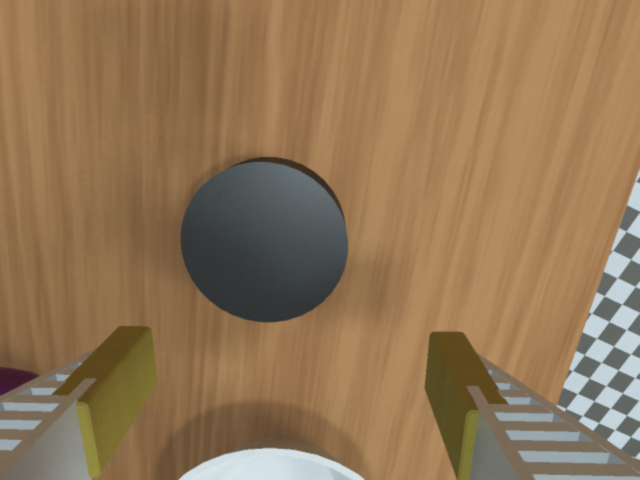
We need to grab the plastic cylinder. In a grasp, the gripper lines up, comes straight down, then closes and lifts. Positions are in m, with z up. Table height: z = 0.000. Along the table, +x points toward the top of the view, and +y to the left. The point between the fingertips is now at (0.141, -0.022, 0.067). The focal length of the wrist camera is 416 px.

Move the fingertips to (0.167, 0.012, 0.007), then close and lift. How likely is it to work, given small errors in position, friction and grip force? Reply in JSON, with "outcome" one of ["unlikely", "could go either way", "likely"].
{"outcome": "unlikely"}

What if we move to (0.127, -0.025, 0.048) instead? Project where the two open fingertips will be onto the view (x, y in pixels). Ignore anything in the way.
(190, 359) and (418, 363)

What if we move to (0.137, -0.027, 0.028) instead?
(211, 309) and (416, 312)

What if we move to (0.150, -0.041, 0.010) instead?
(253, 262) and (443, 265)

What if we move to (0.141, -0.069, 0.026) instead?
(319, 298) and (525, 301)

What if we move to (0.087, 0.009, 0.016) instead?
(145, 398) and (321, 402)

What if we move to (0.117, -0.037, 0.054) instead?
(223, 399) and (457, 403)

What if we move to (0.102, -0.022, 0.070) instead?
(167, 469) and (418, 474)
